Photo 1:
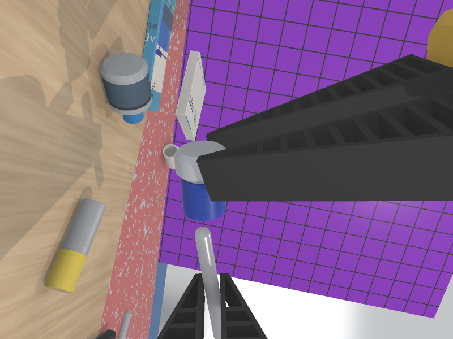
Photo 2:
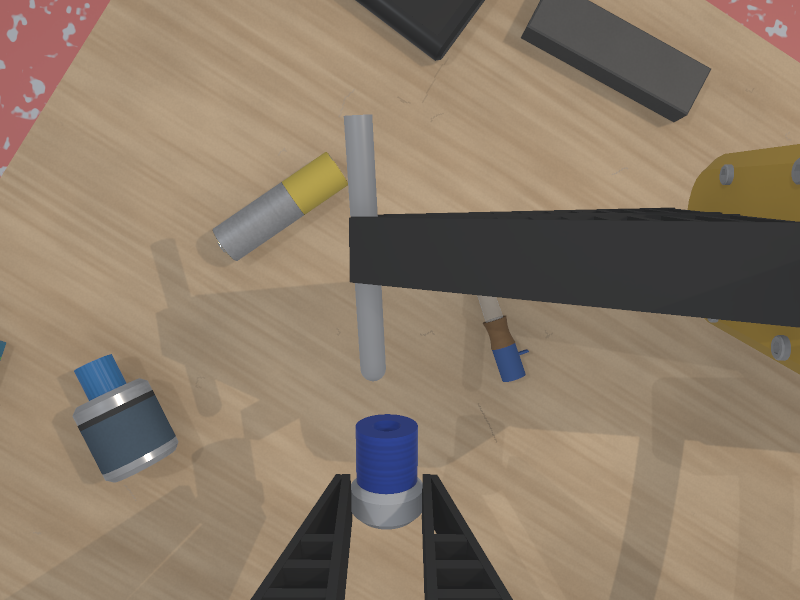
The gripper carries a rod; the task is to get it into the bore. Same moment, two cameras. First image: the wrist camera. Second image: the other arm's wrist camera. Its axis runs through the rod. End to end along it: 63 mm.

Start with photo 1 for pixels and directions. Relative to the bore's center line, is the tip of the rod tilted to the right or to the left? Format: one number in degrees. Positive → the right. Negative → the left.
-5
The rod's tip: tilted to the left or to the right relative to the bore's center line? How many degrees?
5 degrees left
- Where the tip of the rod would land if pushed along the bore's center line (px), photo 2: (374, 422)
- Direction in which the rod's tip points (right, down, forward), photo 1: [-0.10, -0.88, -0.47]
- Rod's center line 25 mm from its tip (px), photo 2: (368, 283)
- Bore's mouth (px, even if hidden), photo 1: (204, 208)
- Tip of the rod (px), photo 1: (201, 228)
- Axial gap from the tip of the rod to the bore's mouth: 11.3 mm
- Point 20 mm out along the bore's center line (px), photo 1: (206, 252)
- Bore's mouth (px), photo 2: (386, 425)
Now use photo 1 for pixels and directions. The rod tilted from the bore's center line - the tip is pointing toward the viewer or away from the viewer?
Toward
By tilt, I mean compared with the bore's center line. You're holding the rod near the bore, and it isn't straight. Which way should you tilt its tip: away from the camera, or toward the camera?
away
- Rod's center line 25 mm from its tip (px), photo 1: (209, 275)
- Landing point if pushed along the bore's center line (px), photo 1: (200, 204)
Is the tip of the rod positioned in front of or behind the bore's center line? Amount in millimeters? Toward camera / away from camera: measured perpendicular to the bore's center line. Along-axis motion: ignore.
3.5 mm behind
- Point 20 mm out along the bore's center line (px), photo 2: (386, 348)
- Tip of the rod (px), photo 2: (373, 380)
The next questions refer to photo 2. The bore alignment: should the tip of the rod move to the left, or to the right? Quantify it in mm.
3.1 mm right
